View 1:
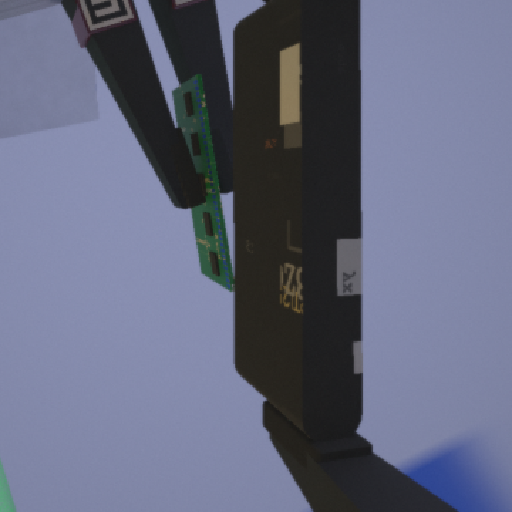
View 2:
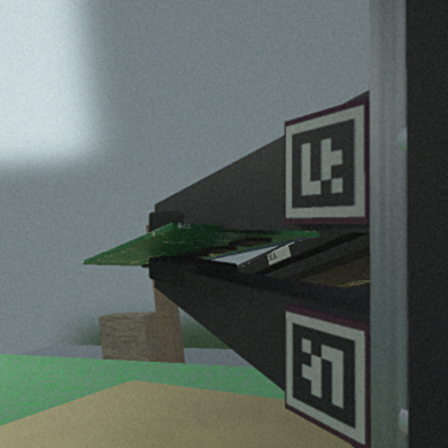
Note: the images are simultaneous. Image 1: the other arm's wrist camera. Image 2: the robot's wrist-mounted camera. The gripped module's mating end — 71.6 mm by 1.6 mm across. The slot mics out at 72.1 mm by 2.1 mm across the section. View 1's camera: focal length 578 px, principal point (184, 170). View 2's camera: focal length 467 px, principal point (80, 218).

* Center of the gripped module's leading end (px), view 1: (216, 183)
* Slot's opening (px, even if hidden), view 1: (253, 185)
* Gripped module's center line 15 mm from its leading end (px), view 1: (203, 183)
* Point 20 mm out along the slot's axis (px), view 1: (227, 184)
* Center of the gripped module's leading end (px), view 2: (232, 253)
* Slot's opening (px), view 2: (313, 251)
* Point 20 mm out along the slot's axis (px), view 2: (260, 252)
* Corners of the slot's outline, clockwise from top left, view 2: (249, 275), (409, 208), (412, 215), (250, 280)
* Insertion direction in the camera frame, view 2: [0.96, 0.01, 0.27]
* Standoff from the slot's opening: 30.0 mm
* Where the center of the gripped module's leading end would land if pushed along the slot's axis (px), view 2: (313, 251)
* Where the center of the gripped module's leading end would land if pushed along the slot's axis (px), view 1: (253, 185)
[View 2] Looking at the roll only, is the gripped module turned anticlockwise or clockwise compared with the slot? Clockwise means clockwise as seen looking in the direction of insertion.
Clockwise
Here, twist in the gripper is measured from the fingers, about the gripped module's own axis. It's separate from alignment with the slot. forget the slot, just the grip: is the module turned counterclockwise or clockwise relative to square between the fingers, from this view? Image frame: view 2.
counterclockwise
